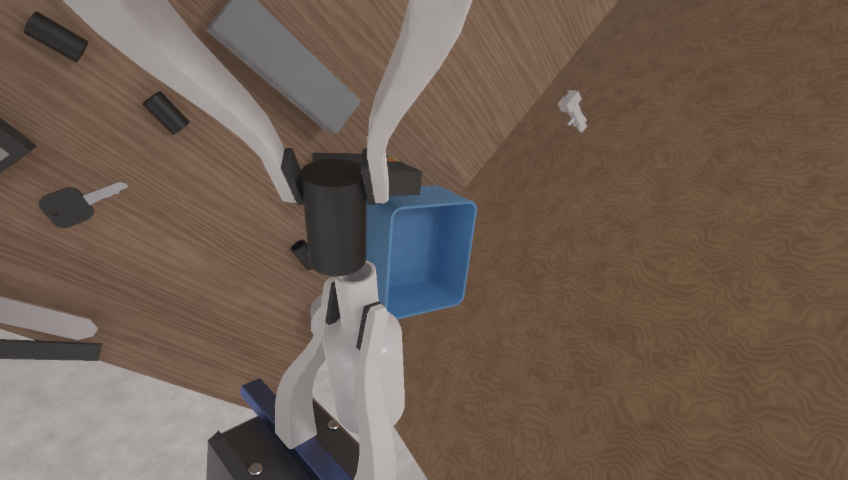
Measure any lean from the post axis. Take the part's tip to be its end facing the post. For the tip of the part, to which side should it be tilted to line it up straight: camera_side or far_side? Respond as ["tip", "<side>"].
["tip", "camera_side"]
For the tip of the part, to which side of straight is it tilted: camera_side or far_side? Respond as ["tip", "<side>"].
["tip", "far_side"]
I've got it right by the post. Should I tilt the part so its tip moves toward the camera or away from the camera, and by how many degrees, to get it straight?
Tip toward the camera, 2°
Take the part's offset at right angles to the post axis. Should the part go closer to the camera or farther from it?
Farther
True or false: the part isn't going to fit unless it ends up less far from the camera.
False
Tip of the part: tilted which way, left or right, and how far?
4° to the left
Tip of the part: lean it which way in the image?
Right
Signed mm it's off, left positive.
4.2 mm
